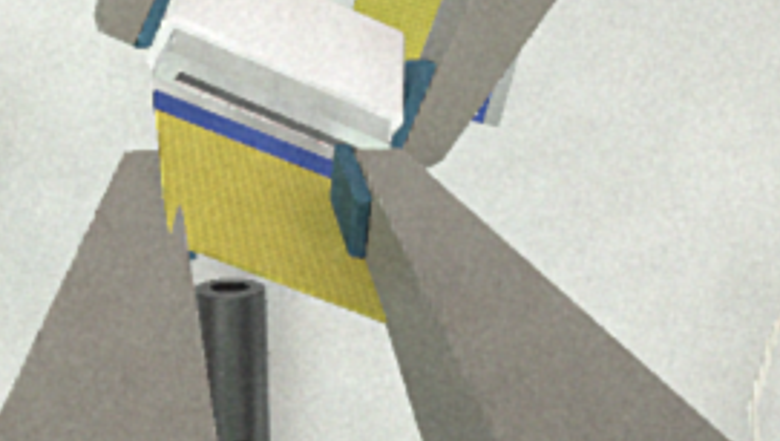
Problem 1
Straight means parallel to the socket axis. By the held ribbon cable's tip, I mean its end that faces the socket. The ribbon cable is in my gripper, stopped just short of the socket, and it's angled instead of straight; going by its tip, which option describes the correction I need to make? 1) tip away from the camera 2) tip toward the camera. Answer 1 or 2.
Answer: 2
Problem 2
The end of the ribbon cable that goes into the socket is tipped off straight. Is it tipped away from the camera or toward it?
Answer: away
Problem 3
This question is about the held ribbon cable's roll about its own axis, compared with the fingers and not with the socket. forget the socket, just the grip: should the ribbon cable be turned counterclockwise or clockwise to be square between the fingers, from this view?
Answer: counterclockwise
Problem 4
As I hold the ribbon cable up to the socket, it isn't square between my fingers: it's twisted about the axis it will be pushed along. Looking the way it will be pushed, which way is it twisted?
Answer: Clockwise
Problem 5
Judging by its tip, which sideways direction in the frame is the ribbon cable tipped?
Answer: Left
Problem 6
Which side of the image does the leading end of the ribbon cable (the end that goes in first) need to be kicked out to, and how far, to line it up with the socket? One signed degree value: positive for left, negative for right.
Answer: -10°
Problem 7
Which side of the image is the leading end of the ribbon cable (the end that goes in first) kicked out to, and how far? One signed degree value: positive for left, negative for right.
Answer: 10°
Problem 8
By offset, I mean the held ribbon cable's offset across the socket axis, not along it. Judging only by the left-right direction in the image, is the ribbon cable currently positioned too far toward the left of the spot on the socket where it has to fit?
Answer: Yes
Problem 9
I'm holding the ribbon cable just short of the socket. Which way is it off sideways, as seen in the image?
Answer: Left.
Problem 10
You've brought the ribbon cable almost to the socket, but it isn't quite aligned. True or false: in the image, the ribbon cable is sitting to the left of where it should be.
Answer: True
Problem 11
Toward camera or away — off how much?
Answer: 1.2 mm toward the camera.
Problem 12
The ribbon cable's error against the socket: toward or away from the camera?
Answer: Toward
